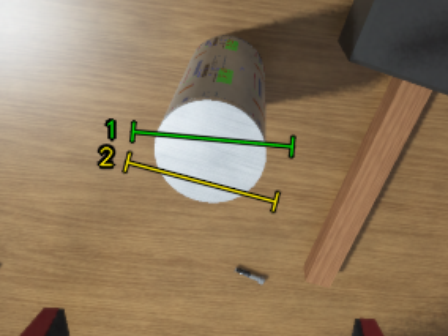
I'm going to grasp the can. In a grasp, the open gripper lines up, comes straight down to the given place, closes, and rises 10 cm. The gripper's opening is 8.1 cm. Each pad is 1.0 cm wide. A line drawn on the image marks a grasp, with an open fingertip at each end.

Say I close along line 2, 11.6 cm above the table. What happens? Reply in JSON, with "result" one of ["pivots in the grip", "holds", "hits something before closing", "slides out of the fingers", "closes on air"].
{"result": "slides out of the fingers"}
